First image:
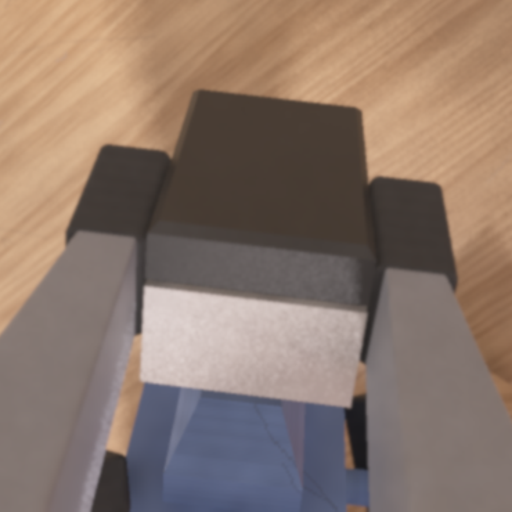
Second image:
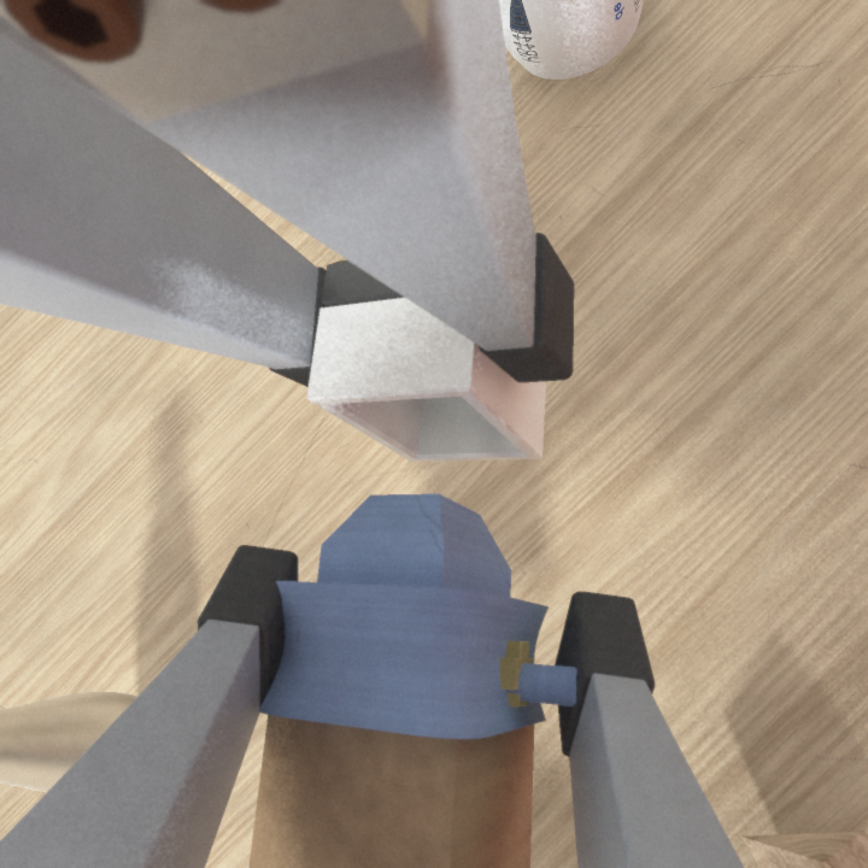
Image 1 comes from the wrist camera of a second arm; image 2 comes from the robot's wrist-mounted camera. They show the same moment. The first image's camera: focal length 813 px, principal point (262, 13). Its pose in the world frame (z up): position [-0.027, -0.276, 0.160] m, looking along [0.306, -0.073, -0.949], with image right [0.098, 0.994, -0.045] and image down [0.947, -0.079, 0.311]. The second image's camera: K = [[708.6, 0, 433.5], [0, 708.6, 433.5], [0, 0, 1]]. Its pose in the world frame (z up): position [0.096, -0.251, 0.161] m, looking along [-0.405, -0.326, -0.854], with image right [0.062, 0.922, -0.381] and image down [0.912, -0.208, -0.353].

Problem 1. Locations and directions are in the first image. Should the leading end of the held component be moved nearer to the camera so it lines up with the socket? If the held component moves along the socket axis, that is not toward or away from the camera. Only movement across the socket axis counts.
Yes
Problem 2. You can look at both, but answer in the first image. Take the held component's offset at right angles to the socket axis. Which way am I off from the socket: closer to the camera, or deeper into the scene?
Deeper into the scene.
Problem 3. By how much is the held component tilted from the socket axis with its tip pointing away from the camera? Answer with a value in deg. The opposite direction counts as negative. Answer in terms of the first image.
-1
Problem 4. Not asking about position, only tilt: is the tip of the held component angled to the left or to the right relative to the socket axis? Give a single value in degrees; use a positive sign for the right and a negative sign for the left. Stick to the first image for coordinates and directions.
-1
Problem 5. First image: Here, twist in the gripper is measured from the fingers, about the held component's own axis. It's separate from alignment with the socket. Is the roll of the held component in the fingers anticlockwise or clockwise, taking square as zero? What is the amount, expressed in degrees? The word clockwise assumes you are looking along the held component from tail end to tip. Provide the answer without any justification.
25 degrees anticlockwise
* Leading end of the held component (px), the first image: (246, 355)
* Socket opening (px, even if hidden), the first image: (255, 297)
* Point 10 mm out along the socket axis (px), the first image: (249, 350)
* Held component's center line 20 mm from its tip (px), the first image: (238, 449)
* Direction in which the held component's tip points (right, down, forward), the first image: [0.07, -0.92, -0.39]
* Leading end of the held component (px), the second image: (427, 505)
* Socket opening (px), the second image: (434, 432)
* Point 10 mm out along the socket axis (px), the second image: (428, 492)
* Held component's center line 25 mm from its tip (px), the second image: (415, 668)
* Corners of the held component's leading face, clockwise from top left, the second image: (370, 494), (439, 493), (479, 514), (417, 514)
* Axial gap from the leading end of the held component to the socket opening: 12 mm
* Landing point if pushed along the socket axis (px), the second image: (434, 434)
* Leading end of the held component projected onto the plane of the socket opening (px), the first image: (253, 293)
